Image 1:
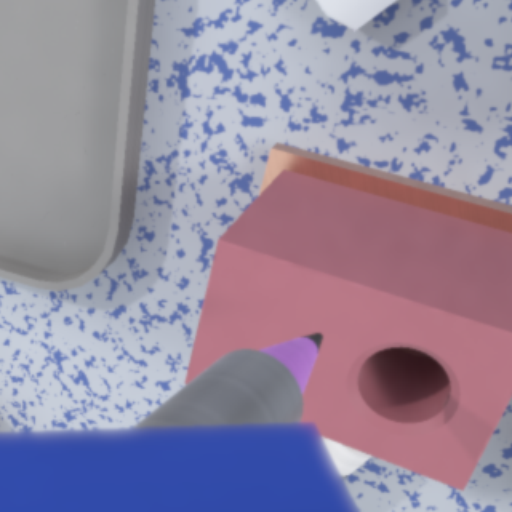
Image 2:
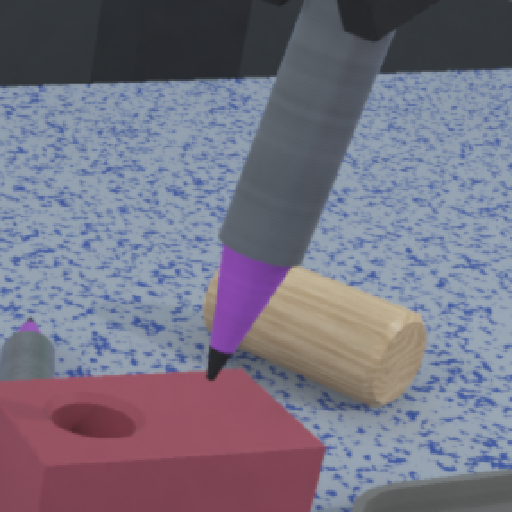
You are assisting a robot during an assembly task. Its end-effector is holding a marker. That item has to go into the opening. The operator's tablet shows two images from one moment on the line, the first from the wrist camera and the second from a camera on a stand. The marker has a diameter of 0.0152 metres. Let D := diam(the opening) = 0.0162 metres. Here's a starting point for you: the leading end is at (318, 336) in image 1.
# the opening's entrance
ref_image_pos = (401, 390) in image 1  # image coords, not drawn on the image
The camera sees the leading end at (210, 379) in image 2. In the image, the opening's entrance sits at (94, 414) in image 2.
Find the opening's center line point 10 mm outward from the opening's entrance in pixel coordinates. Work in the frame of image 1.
(392, 418)
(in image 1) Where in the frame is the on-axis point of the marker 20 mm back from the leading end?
(270, 381)
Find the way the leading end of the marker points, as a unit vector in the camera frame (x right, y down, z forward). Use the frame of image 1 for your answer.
[0.59, -0.36, 0.72]
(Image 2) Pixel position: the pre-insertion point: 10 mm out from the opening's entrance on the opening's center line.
(102, 366)
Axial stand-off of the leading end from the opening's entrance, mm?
12.3 mm
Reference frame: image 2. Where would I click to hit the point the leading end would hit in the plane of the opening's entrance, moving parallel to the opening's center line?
(198, 438)
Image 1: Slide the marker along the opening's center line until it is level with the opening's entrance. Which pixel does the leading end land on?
(334, 306)
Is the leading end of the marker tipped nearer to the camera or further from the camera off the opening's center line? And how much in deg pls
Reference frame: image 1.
3° further
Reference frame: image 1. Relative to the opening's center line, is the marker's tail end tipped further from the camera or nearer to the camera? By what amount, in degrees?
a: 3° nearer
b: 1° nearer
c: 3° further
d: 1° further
a
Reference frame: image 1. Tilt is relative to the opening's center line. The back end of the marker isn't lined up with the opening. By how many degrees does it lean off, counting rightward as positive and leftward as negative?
-9°
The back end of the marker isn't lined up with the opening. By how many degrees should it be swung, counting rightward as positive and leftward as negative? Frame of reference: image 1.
+9°
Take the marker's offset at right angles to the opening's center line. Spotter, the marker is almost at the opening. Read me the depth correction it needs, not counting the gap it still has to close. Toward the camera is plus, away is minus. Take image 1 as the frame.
-11.3 mm
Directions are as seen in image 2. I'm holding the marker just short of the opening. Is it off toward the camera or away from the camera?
It's off toward the camera.
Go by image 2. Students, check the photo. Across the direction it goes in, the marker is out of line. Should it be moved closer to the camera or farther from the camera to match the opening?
Farther
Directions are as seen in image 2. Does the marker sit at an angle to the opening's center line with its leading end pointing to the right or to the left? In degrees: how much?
9° left
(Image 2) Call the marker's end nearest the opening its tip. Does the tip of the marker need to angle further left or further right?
Further right
